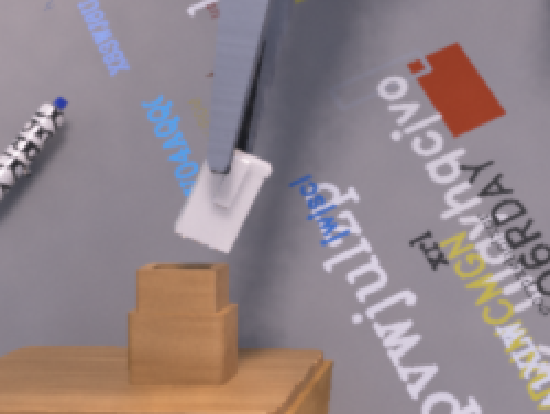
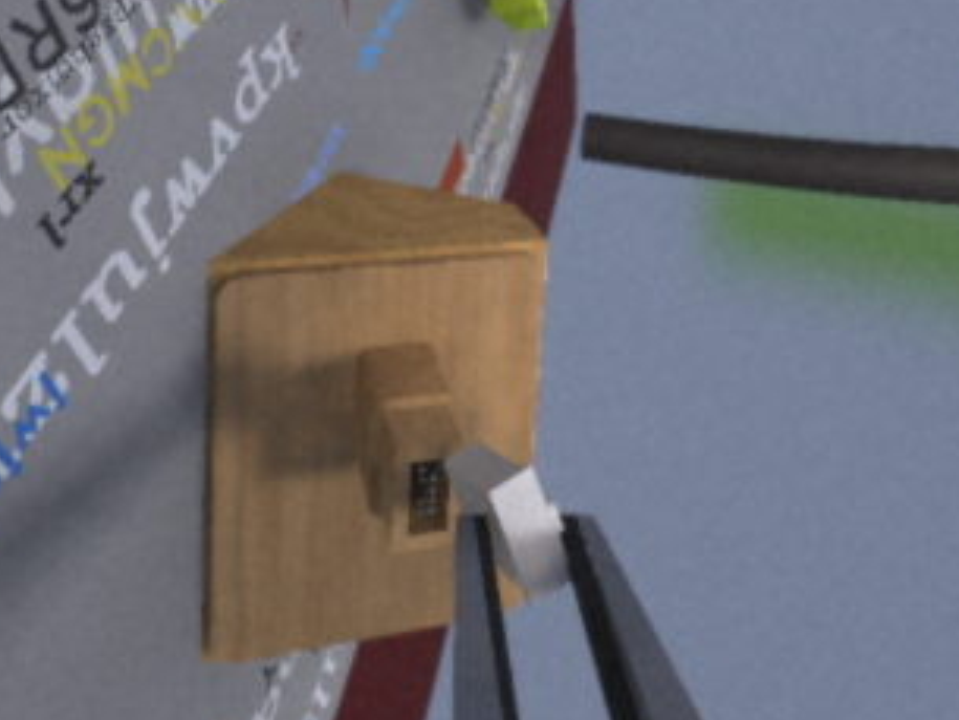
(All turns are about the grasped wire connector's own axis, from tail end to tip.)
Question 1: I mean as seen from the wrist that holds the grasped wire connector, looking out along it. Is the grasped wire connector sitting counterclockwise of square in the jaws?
yes
